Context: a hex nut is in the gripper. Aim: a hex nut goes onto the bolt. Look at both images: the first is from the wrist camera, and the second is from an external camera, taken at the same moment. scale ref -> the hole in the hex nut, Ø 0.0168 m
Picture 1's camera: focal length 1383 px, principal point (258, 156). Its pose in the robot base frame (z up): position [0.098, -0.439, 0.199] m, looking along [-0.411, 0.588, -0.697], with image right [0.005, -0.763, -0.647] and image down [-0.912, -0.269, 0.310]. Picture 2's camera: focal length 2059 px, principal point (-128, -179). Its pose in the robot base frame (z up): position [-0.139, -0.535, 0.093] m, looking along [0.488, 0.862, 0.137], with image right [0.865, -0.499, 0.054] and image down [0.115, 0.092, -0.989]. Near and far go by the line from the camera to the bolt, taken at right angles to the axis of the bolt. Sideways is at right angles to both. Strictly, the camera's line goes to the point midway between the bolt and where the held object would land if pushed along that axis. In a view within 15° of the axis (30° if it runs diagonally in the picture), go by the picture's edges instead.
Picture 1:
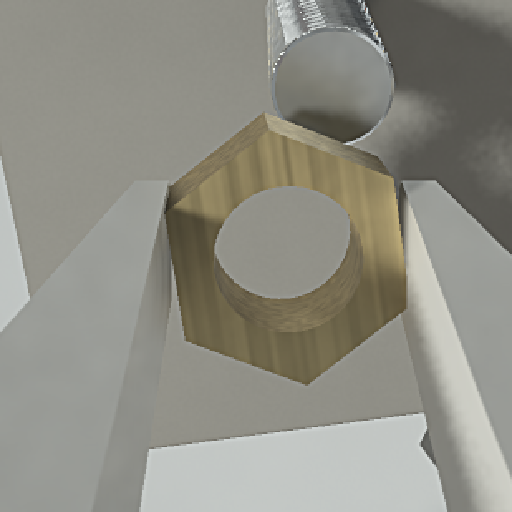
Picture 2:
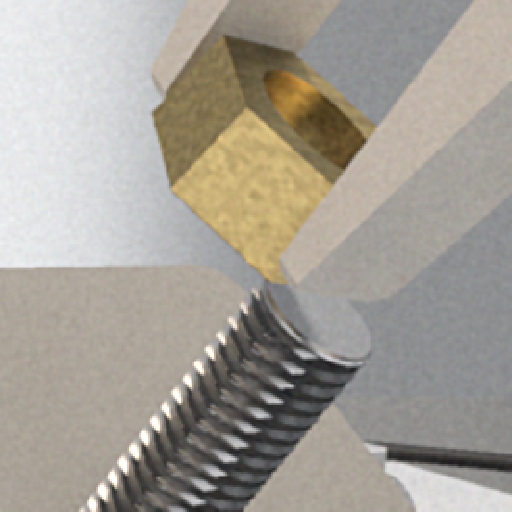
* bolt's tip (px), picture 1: (333, 88)
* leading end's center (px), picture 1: (281, 231)
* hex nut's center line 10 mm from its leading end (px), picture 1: (286, 252)
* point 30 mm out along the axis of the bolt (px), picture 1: (349, 159)
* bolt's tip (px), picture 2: (319, 311)
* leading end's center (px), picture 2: (244, 202)
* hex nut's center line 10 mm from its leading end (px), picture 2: (300, 144)
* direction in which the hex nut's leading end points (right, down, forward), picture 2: [-0.58, 0.74, 0.35]
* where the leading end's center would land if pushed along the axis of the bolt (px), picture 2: (201, 259)
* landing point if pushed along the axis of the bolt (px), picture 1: (279, 206)
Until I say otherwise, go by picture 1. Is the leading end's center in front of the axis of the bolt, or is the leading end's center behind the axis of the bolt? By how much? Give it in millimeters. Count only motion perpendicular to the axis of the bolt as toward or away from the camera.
14 mm behind
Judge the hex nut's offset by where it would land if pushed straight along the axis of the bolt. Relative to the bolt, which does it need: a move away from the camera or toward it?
toward
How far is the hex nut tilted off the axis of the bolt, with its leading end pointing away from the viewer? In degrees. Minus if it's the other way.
6
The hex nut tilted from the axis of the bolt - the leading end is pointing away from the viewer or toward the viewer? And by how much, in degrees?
6° away
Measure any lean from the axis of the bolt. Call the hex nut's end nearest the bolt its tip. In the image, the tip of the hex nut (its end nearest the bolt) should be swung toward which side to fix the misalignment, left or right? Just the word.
right
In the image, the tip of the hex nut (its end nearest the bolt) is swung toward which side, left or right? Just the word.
left
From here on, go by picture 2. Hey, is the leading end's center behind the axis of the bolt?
no
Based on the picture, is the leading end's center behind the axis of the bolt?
no
